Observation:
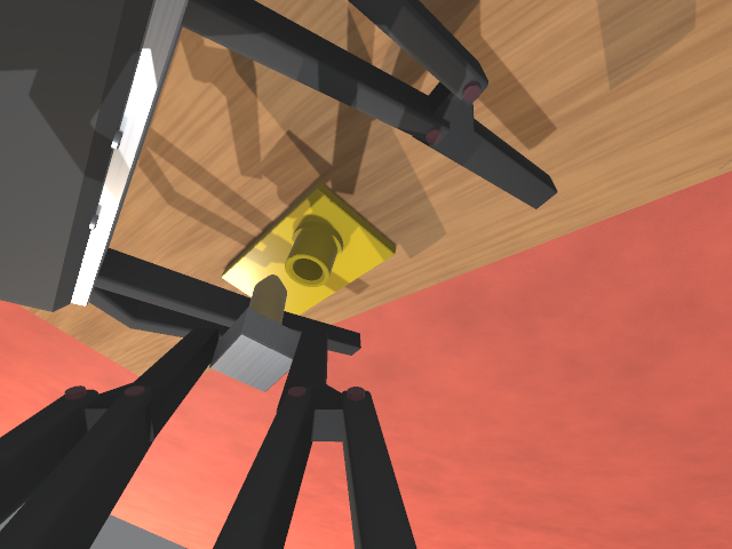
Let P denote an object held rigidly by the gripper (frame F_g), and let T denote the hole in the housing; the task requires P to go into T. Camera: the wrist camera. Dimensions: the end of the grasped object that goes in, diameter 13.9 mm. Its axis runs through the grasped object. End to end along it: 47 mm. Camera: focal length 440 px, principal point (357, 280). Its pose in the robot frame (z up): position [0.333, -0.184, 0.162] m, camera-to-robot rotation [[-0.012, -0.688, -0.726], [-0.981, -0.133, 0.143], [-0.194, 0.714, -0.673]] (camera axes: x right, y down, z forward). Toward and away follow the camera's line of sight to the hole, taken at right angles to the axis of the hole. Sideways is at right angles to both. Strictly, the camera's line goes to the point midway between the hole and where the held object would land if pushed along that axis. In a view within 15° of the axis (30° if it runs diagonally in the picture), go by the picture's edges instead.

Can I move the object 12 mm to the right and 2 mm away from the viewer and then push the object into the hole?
No. Swing the object's back end 8 degrees to the left and 11 degrees away from the viewer, pivoting on its tip. Then make that move, and guide it straight in.
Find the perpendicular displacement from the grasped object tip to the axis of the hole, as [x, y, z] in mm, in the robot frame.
[-6.4, -10.6, 0.0]
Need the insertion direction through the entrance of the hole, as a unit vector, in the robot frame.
[0.00, 0.00, -1.00]
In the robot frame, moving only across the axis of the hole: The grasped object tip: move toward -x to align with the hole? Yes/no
yes
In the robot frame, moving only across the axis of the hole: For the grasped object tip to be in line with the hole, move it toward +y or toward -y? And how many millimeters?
-y, 11 mm
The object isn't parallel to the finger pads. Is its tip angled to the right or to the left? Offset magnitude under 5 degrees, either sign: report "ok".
ok
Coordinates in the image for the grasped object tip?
(273, 279)
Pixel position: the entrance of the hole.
(306, 271)
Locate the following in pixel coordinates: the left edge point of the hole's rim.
(292, 265)
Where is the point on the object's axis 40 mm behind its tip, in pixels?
(257, 349)
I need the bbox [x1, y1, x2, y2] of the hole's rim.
[291, 260, 321, 282]
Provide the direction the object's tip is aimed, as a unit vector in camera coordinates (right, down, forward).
[0.00, -0.64, 0.77]
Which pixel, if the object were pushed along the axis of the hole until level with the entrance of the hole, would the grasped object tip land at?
(282, 259)
